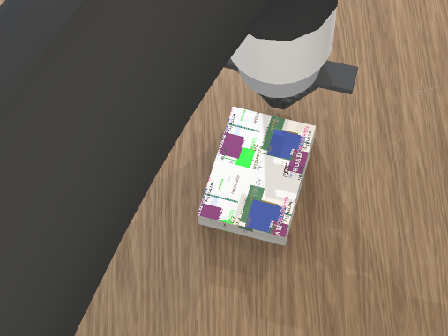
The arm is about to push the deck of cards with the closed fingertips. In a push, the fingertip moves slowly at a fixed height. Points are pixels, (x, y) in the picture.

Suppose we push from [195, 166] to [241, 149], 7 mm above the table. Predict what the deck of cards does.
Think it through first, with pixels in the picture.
In the picture, it goes mostly right.
The center of mass is at [258, 174].
The push's line passes above the center of mass.
Pushing right, above the center of mass, turns it clockwise.
Answer: It slides, and turns clockwise by about 25° (seen from above).
